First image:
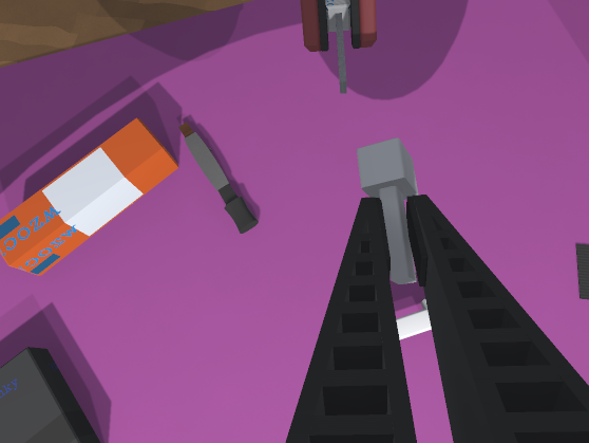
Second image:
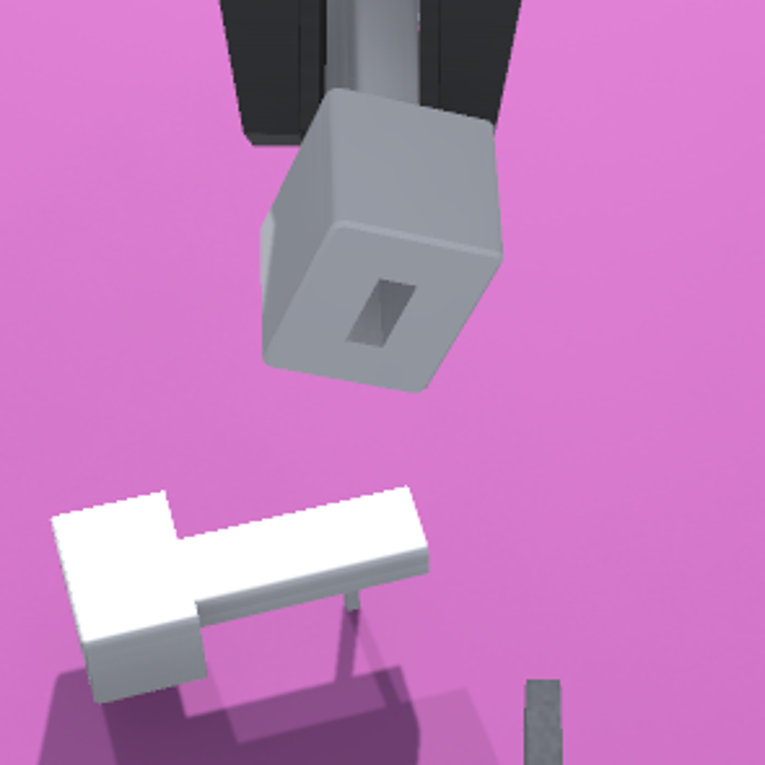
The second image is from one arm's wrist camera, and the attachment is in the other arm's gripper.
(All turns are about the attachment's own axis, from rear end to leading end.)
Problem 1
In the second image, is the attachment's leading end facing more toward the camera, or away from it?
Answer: Toward
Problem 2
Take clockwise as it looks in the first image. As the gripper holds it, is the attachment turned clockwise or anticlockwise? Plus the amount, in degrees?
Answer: Anticlockwise, 20°
